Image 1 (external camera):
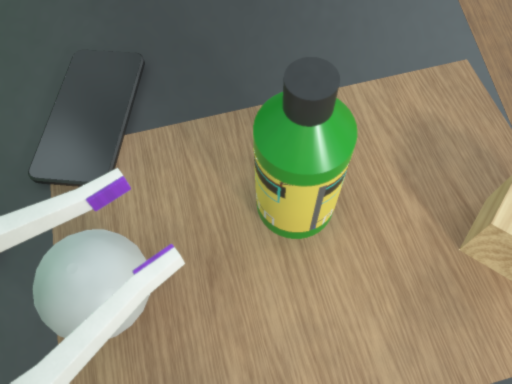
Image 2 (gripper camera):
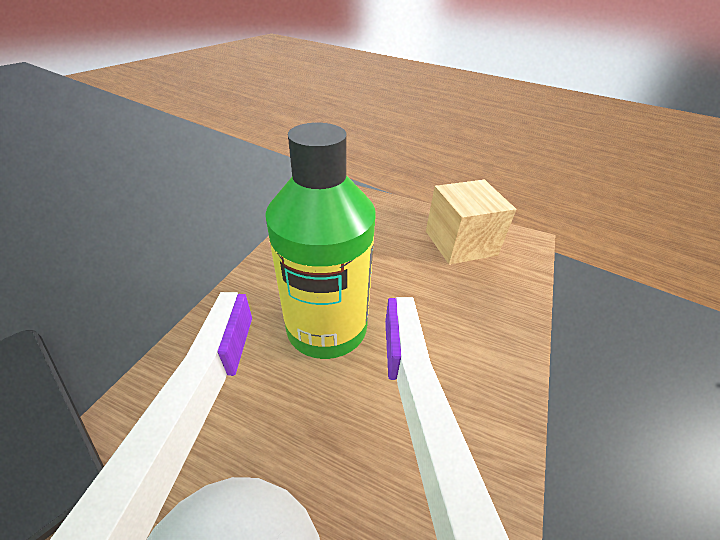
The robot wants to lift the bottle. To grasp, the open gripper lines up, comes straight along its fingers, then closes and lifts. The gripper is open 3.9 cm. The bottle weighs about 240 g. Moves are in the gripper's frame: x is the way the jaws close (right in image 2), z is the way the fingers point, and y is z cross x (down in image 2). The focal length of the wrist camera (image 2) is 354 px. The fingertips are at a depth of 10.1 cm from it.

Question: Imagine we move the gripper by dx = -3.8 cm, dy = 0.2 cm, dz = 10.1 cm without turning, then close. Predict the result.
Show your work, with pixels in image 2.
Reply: Open fingertips: (222, 151) and (301, 154)
Their height above the table: 13.5 cm
Way in: a finger hits the bottle at (312, 156).
Answer: A finger hits the bottle on the way in.

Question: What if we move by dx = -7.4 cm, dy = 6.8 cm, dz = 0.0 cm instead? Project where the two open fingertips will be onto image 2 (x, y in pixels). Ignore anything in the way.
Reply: (98, 409) and (193, 411)

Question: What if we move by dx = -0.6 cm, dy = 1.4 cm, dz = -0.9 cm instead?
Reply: (231, 358) and (365, 361)

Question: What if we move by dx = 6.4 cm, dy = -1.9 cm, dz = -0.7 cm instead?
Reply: (499, 283) and (662, 288)
